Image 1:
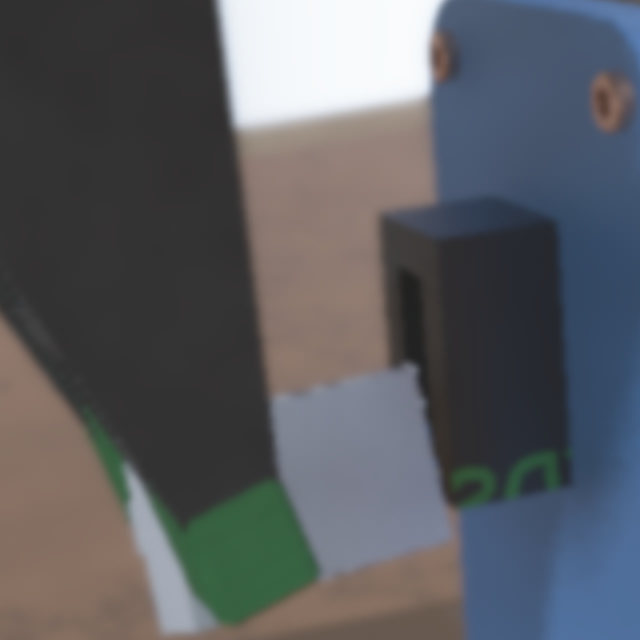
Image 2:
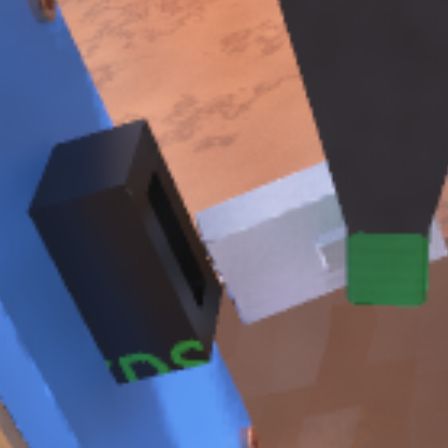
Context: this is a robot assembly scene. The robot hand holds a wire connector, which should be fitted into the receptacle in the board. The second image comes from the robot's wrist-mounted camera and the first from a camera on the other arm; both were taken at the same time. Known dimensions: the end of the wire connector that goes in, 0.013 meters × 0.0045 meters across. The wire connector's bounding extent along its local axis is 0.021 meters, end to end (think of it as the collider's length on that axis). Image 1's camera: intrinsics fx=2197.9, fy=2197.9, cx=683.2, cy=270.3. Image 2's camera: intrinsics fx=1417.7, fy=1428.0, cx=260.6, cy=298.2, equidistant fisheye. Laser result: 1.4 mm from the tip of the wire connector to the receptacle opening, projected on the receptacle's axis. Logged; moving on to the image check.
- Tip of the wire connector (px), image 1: (418, 454)
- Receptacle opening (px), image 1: (415, 358)
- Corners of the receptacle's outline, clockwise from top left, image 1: (396, 264), (421, 277), (433, 453), (409, 436)
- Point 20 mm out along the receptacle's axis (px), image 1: (147, 406)
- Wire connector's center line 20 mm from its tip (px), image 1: (172, 522)
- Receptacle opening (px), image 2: (177, 240)
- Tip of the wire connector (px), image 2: (219, 271)
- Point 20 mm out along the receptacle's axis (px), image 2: (384, 185)
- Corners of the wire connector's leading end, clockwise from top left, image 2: (192, 211), (235, 294), (245, 327), (202, 245)
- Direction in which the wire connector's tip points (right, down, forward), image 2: [-0.93, 0.36, 0.08]
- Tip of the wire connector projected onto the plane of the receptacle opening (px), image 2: (205, 274)
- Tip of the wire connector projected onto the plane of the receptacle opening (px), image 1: (437, 451)

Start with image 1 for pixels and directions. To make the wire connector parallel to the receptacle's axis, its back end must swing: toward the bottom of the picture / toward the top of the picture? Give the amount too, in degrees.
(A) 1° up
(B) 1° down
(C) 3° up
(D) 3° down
C

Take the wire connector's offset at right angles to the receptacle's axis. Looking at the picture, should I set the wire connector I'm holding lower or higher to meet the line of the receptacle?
higher

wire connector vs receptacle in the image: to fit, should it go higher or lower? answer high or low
high

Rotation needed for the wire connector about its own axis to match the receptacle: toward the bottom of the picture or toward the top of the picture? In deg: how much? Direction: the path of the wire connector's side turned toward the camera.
Down, 17°

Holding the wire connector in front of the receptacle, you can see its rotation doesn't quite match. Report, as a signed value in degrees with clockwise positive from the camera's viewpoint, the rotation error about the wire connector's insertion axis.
-17 degrees

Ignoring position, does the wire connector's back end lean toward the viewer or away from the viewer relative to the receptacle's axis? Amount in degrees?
Toward, 12°

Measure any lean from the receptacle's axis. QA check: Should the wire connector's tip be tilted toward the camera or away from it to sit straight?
The tip should be tilted 12° toward the camera.

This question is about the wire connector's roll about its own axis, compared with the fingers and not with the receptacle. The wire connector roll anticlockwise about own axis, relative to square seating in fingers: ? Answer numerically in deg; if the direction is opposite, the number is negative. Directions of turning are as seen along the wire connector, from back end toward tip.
+17

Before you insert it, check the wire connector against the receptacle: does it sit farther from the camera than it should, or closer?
Closer

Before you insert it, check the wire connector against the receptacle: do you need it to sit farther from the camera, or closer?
Farther
